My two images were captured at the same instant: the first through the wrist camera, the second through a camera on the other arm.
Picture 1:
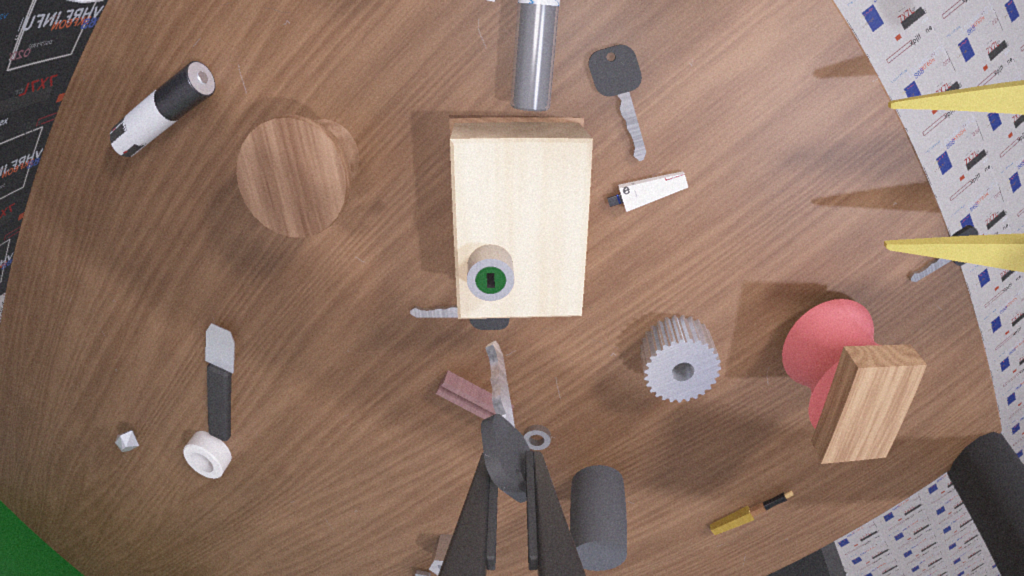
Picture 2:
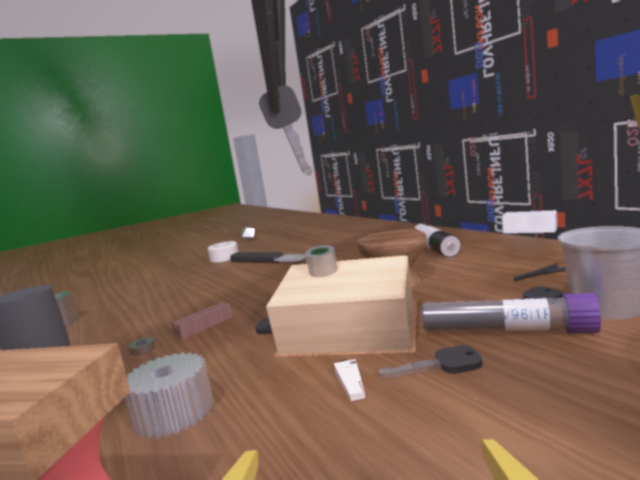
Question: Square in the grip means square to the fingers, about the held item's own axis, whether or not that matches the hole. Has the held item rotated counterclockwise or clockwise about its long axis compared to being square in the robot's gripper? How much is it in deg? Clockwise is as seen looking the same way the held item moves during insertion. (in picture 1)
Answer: Counterclockwise, 29.7 deg

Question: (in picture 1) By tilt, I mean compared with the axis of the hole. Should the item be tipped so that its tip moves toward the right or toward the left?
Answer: Its tip should move toward the right.

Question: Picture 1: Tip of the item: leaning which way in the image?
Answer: Left

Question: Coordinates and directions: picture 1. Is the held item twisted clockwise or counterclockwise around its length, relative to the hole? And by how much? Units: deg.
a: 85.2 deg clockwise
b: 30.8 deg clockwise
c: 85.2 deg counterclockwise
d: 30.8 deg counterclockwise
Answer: d

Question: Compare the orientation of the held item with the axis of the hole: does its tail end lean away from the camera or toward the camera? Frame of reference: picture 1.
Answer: Away

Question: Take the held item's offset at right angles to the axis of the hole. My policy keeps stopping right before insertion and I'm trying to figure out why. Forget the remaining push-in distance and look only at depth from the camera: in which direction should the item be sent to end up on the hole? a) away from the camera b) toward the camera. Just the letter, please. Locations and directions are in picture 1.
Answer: a

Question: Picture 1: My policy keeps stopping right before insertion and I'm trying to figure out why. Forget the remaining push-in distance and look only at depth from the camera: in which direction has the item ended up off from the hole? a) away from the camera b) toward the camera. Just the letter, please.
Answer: b
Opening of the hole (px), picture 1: (490, 280)
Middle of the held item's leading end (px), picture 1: (492, 344)
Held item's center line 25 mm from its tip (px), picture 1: (502, 407)
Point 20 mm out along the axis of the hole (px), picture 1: (491, 306)
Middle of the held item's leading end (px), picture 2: (309, 174)
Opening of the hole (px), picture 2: (319, 251)
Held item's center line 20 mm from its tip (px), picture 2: (296, 143)
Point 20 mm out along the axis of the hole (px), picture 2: (313, 221)
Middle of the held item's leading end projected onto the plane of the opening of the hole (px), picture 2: (324, 250)
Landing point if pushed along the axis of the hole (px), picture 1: (490, 272)
